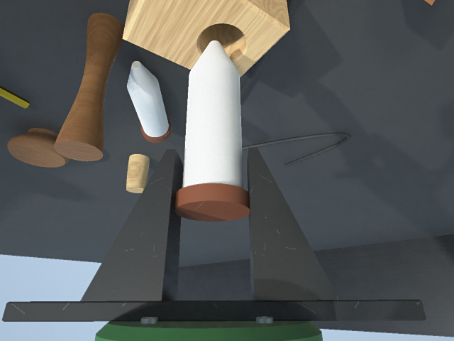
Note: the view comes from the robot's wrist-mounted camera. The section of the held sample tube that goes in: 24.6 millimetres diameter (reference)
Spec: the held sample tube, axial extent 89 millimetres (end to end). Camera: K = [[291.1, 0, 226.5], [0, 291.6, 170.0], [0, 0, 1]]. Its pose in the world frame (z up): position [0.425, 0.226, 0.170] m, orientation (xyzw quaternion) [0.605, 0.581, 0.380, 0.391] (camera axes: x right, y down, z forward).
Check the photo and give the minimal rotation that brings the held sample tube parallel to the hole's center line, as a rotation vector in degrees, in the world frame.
[0, 0, 0]
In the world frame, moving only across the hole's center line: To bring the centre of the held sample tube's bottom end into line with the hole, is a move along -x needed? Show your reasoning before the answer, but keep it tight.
Move right ≈ 3.9 mm, along [0.07, 1.00, 0.00]
Move farther from the camera ≈ 2.9 mm, along [1.00, -0.07, 0.00]
x: 3.9 × 0.07 + 2.9 × 1.0 = 3.2 mm
Answer: no
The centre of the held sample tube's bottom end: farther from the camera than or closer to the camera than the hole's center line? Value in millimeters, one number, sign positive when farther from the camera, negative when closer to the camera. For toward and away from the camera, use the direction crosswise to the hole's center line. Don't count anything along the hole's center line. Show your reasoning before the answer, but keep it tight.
Tip at (214, 45), hole at (222, 45)
Gap along the axis ≈ 3.1 mm
Pushed straight in, it lands at (215, 40)
Its miss has a component of 4.4 px closer to the camera
Scale that way ≈ 1.53 px/mm
Offset = 4.4 / 1.53 = 2.9 mm
Answer: -2.9
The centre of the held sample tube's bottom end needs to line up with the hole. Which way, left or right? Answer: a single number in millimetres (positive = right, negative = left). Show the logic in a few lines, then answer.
Tip at (214, 45), hole at (222, 45)
Gap along the axis ≈ 3.1 mm
Pushed straight in, it lands at (215, 40)
Its miss has a component of 7.4 px left
Scale that way ≈ 1.9 px/mm
Offset = 7.4 / 1.9 = 3.9 mm
Answer: +3.9
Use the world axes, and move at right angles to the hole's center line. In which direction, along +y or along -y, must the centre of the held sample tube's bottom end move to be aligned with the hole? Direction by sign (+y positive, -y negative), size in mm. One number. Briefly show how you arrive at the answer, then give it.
Move right ≈ 3.9 mm, along [0.07, 1.00, 0.00]
Move farther from the camera ≈ 2.9 mm, along [1.00, -0.07, 0.00]
y: 3.9 × 1.0 + 2.9 × -0.07 = 3.7 mm
Answer: +3.7
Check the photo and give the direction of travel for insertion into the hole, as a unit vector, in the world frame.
[0.00, 0.00, -1.00]
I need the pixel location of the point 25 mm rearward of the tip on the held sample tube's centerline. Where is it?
(214, 83)
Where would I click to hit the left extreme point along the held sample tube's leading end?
(208, 45)
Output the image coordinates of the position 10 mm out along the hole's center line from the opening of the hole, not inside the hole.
(222, 59)
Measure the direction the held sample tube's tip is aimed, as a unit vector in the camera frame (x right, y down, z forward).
[-0.01, -0.91, 0.41]
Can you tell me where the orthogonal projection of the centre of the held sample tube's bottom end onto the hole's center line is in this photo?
(222, 49)
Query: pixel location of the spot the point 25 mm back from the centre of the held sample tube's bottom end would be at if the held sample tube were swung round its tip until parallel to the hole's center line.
(214, 83)
